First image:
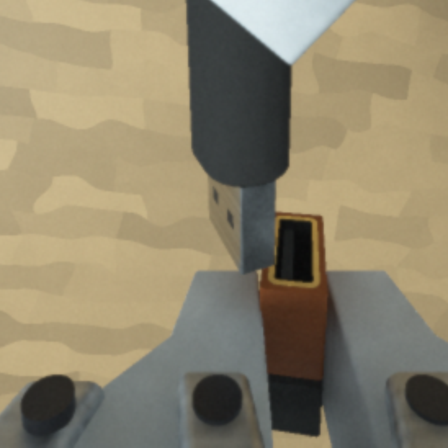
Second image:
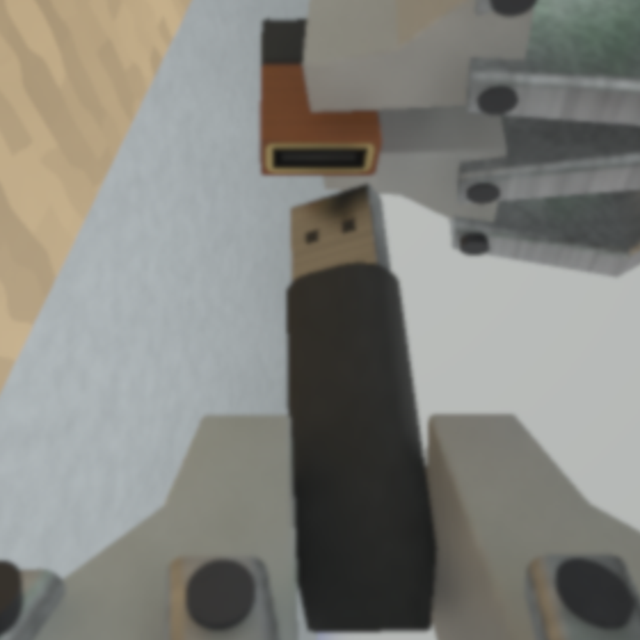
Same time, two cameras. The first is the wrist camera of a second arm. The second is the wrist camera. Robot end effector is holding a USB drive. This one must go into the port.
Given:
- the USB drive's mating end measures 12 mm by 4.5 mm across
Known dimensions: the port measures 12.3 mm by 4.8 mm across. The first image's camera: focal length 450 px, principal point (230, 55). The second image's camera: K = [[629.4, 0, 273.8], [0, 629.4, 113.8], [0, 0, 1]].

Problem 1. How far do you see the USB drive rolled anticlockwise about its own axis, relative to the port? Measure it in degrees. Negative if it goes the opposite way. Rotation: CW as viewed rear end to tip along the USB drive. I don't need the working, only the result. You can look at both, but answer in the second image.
30.7
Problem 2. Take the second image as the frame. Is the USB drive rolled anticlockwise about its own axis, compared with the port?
yes
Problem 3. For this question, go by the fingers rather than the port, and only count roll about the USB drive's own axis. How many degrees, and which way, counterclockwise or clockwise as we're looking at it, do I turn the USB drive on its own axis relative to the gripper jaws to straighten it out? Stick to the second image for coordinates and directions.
30.7 degrees clockwise
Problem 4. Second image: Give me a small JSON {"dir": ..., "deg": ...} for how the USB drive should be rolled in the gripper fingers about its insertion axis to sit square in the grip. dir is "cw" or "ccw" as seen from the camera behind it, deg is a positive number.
{"dir": "cw", "deg": 30.7}
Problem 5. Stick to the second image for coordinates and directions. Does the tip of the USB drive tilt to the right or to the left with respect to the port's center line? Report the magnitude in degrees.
0.0°
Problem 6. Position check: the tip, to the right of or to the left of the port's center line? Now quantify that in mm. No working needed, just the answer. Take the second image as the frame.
2 mm right
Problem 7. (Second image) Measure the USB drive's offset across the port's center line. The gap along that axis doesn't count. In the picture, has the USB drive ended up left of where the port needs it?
No
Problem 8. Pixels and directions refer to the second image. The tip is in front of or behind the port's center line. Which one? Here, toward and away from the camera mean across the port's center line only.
behind
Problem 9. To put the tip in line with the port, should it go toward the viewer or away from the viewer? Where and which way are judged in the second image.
toward
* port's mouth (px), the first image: (294, 247)
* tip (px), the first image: (239, 240)
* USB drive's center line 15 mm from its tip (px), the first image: (238, 136)
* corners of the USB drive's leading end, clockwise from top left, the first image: (208, 218), (237, 211), (275, 266), (241, 277)
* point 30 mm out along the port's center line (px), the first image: (300, 30)
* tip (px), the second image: (335, 202)
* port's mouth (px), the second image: (319, 157)
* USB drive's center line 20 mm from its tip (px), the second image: (346, 348)
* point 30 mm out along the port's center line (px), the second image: (334, 401)
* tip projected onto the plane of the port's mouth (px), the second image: (334, 188)
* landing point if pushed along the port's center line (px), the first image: (239, 255)
